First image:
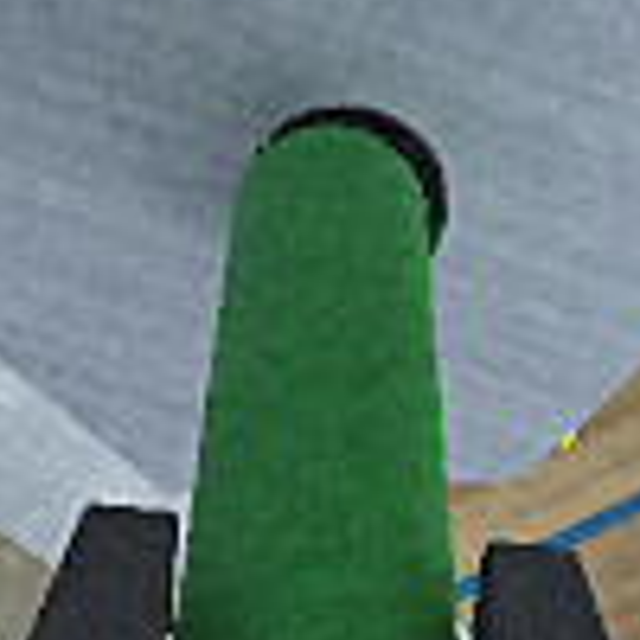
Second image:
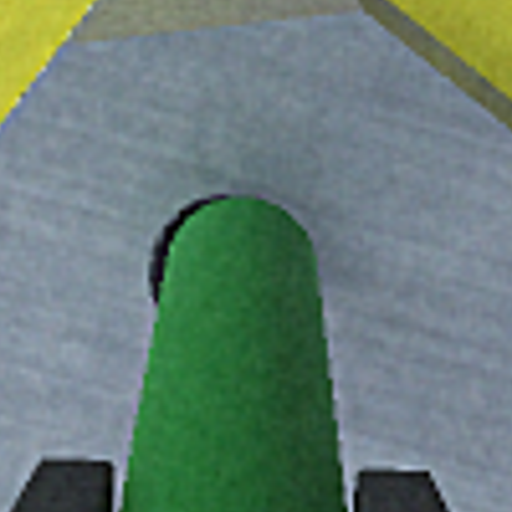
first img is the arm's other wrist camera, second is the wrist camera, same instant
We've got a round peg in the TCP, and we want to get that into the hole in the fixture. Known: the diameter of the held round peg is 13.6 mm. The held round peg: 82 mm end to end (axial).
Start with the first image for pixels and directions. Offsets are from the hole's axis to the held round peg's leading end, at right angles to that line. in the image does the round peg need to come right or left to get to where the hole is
right
